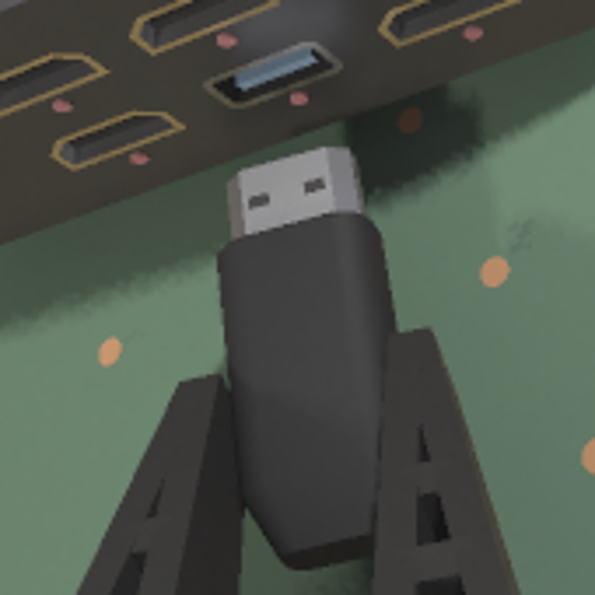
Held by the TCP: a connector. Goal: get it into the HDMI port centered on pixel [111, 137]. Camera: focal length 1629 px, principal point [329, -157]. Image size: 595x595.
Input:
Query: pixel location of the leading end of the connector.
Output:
[288, 166]
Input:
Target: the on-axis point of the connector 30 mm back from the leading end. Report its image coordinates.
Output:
[326, 445]
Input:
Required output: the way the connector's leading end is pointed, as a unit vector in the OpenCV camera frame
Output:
[-0.14, -0.76, 0.64]
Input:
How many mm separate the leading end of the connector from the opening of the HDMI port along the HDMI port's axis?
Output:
7.0 mm
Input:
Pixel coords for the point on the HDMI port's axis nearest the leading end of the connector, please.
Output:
[109, 194]
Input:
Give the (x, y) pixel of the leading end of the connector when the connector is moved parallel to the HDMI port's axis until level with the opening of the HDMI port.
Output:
[286, 109]
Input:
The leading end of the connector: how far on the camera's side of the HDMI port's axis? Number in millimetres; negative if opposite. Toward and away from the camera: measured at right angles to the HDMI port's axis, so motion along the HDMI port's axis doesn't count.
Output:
+5.4
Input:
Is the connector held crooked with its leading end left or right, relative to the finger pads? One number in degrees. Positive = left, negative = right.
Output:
+2
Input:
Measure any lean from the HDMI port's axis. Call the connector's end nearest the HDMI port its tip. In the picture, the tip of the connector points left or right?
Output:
left
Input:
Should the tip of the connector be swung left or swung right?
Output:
It should be swung right.
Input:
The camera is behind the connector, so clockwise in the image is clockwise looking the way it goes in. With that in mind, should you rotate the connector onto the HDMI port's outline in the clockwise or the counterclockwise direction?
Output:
Rotate it in the counterclockwise direction.
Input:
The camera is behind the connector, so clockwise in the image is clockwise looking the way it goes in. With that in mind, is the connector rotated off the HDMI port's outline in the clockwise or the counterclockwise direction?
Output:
It's rotated off in the clockwise direction.
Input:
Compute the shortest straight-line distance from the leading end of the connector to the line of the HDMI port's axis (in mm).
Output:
20.0 mm
